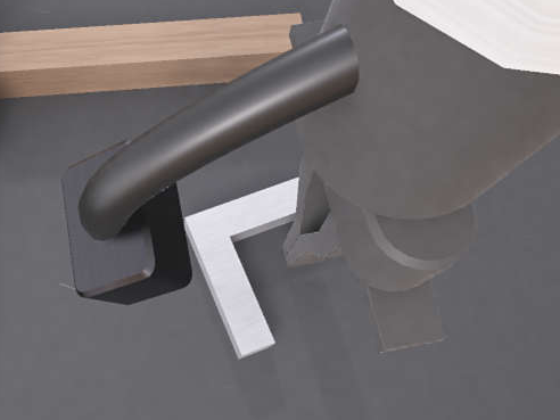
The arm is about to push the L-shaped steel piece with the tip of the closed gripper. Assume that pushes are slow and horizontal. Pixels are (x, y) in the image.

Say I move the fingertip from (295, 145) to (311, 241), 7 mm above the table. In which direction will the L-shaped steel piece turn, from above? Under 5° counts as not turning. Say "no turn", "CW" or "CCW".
CW
